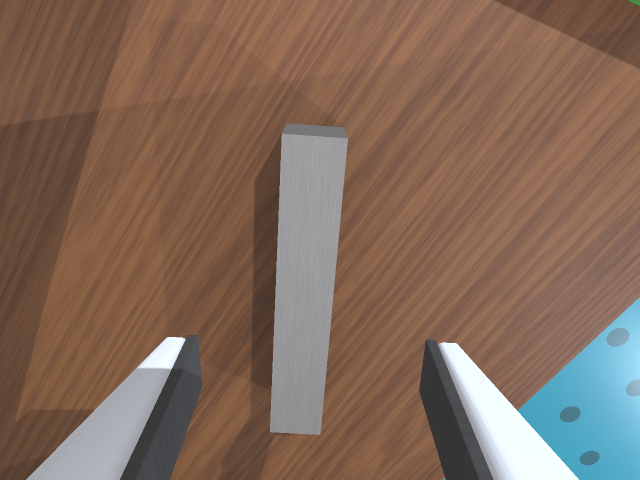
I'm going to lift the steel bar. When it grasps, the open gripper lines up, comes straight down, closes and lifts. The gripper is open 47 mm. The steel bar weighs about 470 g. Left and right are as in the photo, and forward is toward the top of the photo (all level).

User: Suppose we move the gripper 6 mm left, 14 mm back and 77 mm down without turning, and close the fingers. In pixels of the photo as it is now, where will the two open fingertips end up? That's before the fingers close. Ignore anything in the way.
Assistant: (237, 266) and (361, 269)

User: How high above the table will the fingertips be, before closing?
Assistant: 12 mm

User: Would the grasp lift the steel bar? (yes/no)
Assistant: yes
